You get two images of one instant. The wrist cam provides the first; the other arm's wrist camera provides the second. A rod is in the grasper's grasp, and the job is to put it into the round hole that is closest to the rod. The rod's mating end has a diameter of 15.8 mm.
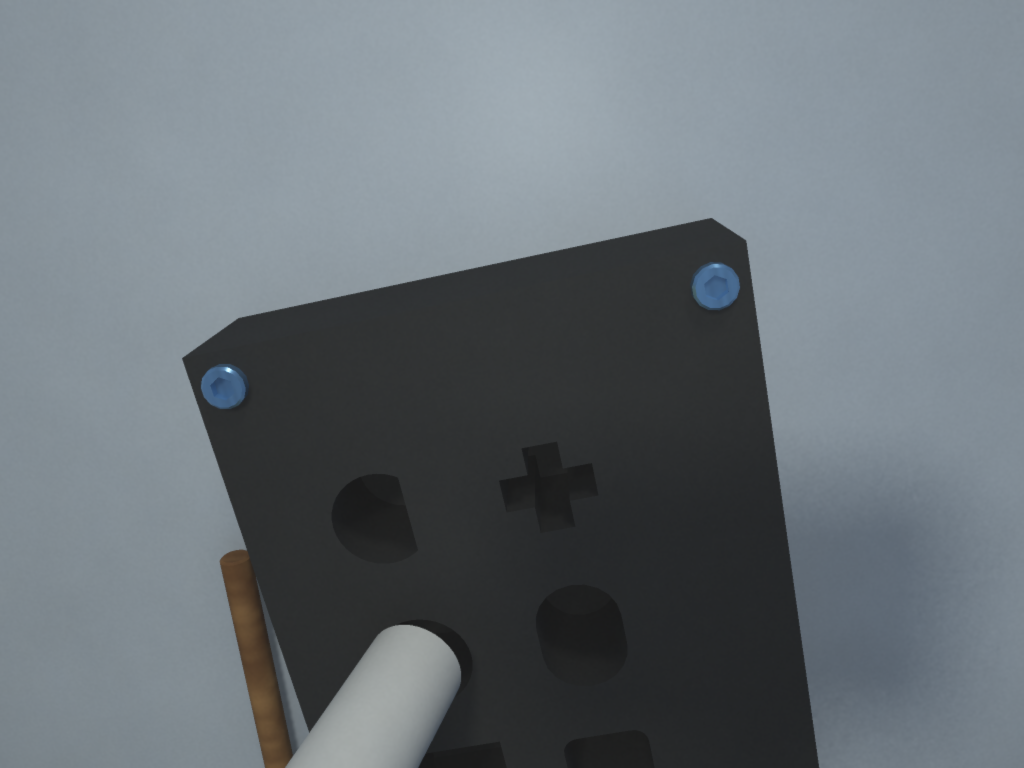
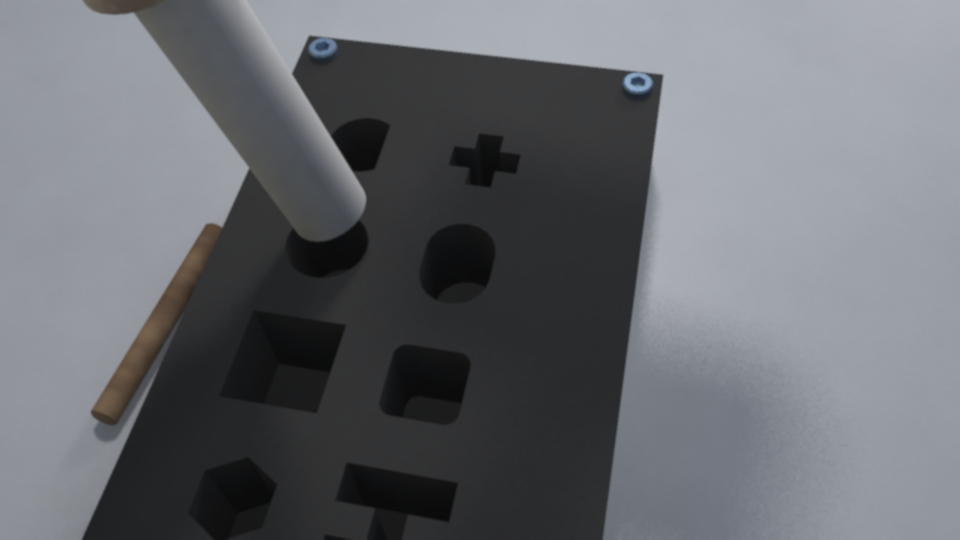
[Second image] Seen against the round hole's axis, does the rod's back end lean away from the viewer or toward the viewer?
Away
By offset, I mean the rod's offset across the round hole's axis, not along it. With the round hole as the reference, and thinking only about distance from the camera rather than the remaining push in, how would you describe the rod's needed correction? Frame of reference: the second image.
Closer to the camera
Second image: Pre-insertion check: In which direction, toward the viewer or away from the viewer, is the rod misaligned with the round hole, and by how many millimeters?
Away from the viewer, 3 mm
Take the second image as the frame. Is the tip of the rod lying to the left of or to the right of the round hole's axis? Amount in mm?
2 mm right
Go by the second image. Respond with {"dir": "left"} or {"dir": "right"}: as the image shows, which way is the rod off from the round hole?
{"dir": "right"}
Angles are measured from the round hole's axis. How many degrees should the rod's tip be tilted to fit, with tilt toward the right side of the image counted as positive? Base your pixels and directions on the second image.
-13°
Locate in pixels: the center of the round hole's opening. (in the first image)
(422, 663)
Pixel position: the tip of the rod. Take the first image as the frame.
(415, 666)
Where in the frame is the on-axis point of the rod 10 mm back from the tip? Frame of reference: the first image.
(390, 708)
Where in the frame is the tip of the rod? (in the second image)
(329, 210)
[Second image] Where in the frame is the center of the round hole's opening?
(326, 243)
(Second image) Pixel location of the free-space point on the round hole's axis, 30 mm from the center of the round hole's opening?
(296, 144)
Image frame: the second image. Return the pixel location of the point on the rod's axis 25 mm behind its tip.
(270, 123)
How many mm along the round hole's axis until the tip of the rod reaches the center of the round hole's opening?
6 mm
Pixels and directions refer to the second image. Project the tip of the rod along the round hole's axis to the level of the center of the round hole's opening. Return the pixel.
(335, 228)
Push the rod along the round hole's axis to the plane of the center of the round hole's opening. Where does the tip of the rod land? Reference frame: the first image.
(420, 643)
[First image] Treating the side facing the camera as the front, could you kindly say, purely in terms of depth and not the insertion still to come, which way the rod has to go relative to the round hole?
Toward the back
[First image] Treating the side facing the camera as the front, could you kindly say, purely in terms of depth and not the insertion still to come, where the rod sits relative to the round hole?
In front of it
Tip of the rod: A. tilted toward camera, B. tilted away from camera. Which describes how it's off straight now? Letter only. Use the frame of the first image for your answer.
A
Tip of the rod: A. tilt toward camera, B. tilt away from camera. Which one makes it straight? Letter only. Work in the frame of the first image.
B
